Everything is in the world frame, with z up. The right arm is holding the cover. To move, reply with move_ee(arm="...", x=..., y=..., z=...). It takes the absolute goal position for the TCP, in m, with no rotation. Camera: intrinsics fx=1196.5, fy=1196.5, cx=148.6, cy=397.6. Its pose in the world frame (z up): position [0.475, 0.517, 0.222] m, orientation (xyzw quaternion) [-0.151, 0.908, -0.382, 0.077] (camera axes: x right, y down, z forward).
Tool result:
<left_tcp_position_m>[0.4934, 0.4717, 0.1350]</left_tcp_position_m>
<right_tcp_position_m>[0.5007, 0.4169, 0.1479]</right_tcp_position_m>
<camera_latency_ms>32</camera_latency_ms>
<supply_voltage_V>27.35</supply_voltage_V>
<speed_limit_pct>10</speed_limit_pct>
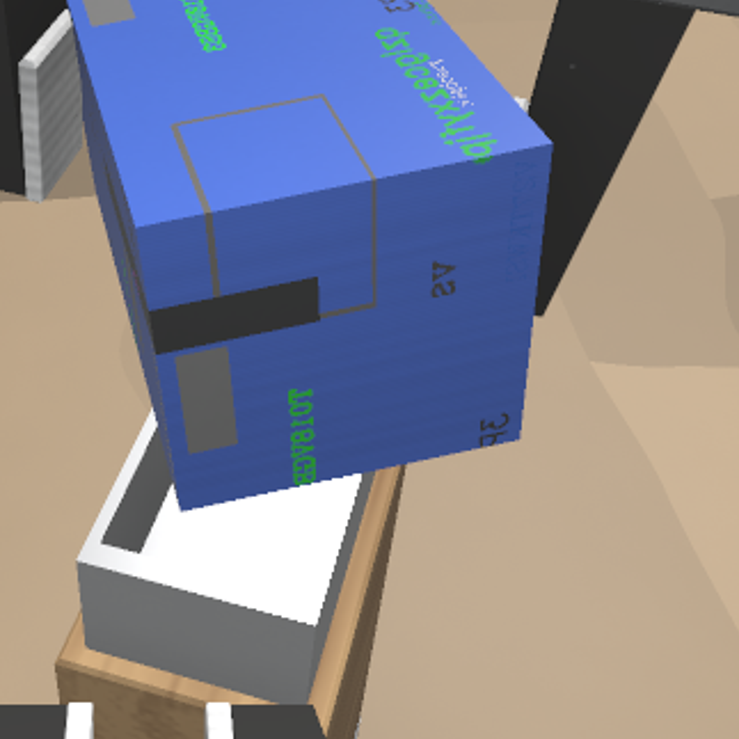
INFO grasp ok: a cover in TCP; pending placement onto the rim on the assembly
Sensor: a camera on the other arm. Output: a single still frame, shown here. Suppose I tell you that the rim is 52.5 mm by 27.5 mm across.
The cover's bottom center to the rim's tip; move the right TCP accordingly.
move_ee(arm="right", x=0.5023, y=0.4144, z=0.1247)
